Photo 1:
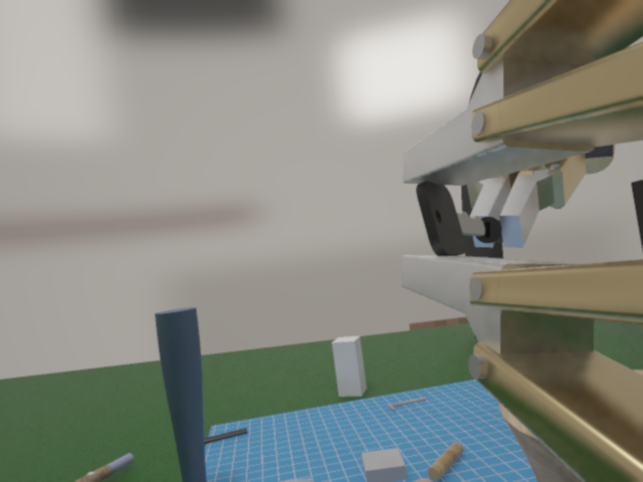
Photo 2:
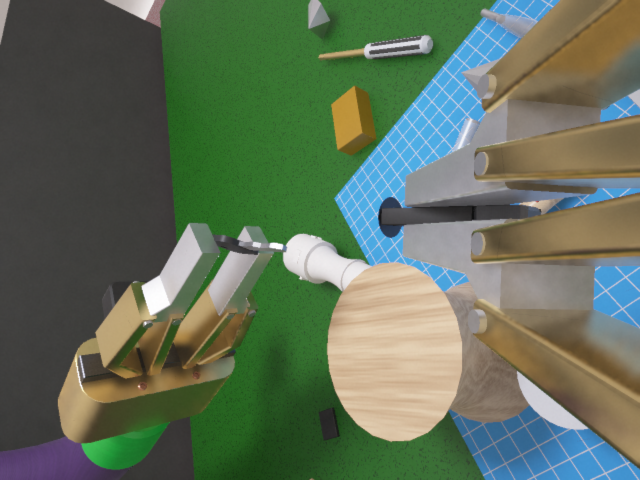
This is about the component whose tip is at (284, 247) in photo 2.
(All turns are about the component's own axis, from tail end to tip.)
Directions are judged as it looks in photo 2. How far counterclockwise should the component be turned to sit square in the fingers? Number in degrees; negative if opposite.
17
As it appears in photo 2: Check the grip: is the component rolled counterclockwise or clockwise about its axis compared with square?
Clockwise
